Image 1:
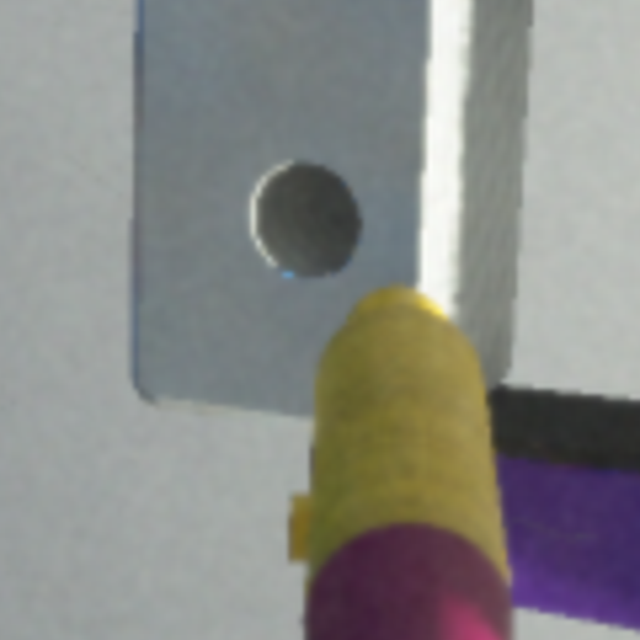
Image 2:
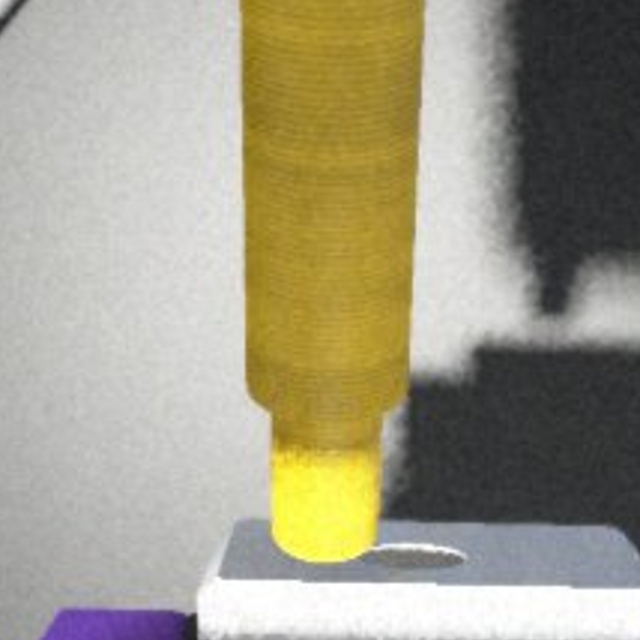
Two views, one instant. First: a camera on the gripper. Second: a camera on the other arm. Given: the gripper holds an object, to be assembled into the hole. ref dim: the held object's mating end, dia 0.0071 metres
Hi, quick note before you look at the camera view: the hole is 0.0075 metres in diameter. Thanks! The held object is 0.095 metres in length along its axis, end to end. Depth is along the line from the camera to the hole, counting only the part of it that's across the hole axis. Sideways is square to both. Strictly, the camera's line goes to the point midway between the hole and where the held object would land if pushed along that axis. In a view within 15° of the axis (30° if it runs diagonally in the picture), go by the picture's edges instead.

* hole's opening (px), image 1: (305, 221)
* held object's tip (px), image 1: (397, 338)
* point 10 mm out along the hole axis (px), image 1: (244, 253)
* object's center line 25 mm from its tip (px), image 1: (401, 451)
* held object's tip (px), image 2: (325, 532)
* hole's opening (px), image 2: (411, 556)
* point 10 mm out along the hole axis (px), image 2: (416, 416)
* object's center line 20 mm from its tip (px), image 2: (329, 253)
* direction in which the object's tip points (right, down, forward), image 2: [-0.02, 0.80, 0.60]
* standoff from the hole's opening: 3.3 mm
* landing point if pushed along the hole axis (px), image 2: (324, 582)
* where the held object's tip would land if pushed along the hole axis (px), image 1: (415, 326)

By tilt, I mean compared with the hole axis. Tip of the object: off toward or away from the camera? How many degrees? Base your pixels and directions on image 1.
Away, 18°

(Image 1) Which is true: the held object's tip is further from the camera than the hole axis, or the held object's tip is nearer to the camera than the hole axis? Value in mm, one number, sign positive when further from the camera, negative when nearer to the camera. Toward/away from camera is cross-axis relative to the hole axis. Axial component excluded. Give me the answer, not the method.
-3.0

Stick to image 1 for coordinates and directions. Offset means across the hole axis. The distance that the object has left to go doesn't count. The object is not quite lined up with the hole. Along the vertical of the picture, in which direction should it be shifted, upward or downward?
Upward

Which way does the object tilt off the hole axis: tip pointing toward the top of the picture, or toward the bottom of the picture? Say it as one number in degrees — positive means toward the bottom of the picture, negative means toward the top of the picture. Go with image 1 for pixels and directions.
-12

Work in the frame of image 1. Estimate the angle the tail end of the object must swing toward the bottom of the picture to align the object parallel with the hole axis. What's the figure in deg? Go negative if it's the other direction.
-12
